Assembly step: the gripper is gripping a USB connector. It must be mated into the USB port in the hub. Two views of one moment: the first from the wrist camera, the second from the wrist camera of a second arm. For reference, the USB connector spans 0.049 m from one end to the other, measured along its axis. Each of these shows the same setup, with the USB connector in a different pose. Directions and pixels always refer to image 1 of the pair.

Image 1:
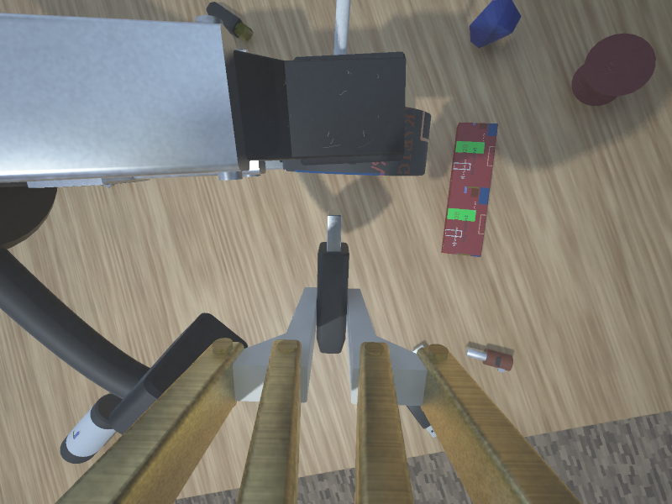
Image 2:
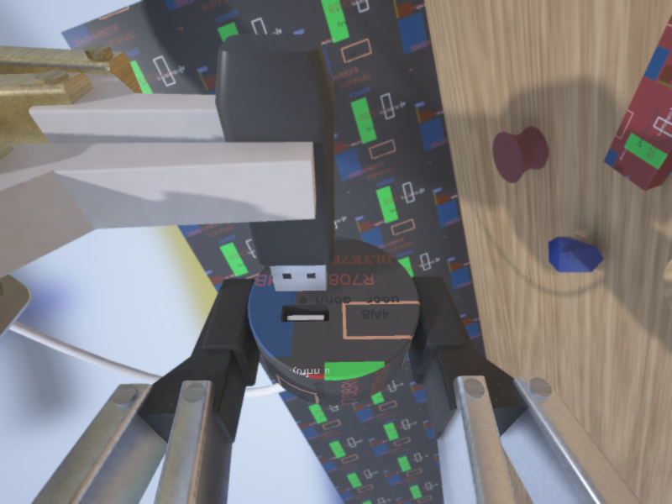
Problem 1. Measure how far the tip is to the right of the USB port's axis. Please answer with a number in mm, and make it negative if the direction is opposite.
0.0

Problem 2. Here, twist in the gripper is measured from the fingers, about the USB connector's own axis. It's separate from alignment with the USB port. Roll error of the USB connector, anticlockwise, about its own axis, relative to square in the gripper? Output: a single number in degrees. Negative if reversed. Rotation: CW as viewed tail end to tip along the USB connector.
0

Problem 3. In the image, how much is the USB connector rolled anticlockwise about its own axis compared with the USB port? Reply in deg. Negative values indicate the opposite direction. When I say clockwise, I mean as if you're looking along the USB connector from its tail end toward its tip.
0

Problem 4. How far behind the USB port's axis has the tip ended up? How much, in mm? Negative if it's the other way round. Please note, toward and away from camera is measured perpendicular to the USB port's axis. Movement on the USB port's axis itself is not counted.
0.0

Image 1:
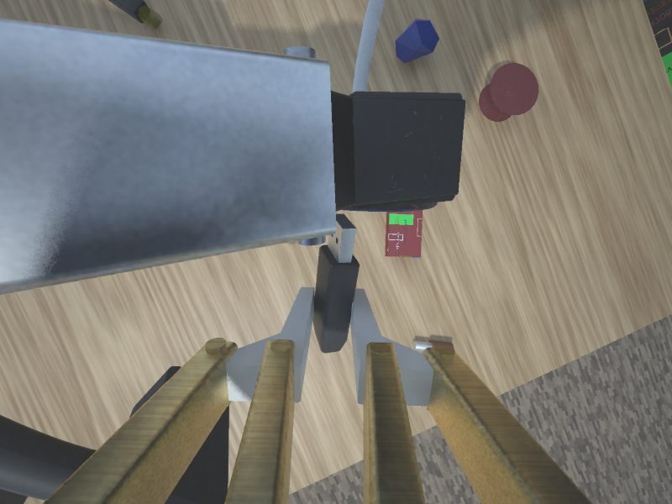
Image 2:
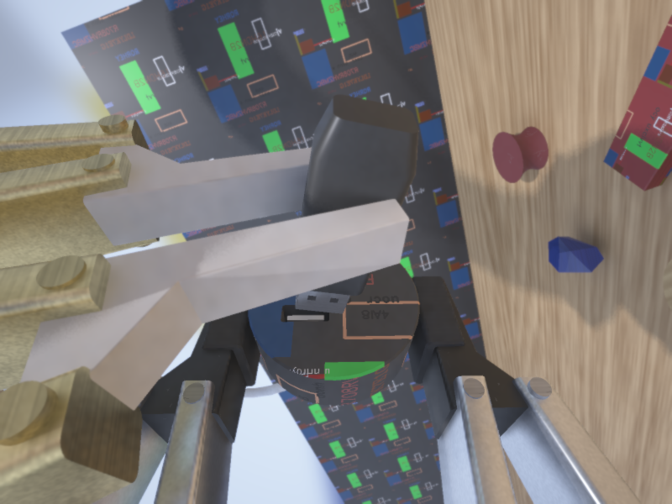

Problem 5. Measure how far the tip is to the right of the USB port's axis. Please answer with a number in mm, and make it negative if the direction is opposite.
-2.3

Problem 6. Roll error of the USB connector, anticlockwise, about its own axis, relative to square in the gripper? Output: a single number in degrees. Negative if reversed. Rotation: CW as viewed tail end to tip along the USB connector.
-17

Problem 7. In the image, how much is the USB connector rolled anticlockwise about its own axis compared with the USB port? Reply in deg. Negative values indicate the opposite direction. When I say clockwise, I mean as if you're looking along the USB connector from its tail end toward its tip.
-1

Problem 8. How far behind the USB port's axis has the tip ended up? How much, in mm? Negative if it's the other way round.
3.4

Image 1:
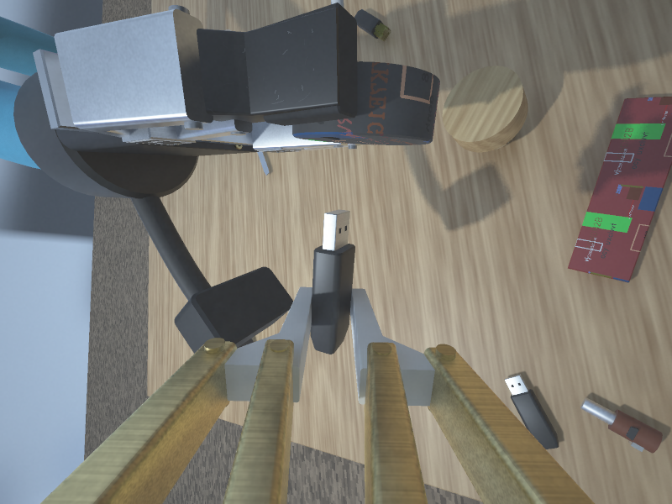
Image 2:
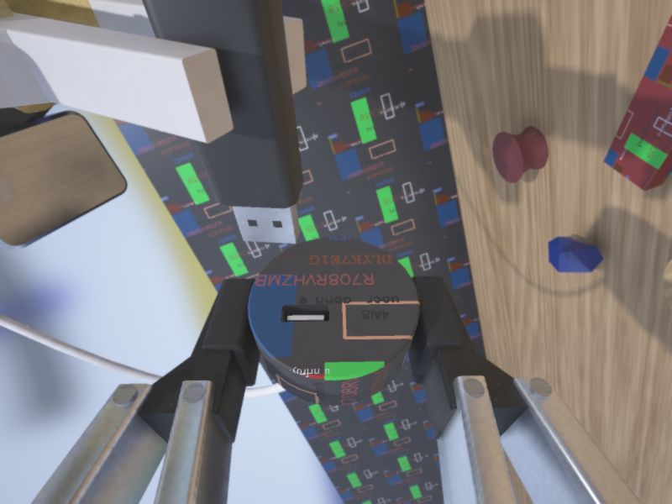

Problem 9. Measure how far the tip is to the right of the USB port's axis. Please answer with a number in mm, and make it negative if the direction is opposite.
1.8

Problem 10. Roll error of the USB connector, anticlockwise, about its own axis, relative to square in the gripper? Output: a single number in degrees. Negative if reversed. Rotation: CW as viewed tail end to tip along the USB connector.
23

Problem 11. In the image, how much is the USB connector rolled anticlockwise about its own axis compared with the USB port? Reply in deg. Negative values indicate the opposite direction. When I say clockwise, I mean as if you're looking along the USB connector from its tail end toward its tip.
-7

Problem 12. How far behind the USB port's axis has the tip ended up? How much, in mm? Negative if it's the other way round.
-8.0

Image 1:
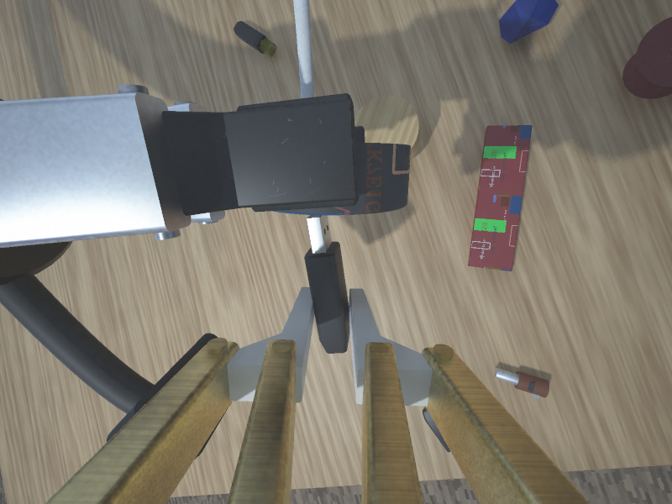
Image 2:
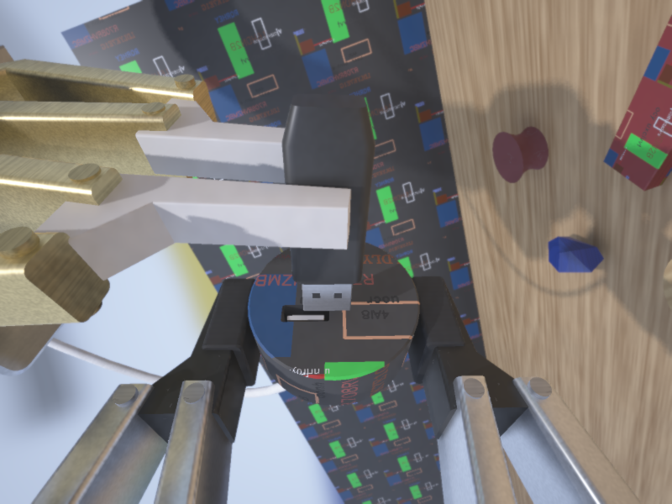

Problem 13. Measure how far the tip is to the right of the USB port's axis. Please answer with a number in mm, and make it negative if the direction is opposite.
1.7

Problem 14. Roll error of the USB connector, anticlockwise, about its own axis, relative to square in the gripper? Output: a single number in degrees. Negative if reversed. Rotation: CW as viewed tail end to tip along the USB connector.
8

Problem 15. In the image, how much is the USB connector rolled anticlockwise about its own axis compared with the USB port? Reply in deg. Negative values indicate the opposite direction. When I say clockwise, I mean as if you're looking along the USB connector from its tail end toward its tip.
1

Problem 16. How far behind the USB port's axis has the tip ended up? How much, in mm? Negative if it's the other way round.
5.5
